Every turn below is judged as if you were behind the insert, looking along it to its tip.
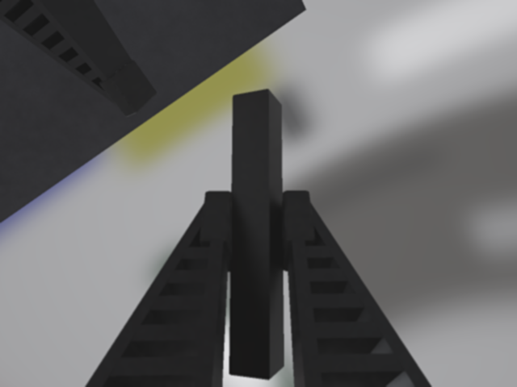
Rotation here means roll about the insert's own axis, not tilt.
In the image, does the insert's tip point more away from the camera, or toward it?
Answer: away
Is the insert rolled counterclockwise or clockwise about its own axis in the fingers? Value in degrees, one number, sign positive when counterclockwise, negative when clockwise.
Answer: 23
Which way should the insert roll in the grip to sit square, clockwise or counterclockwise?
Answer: clockwise
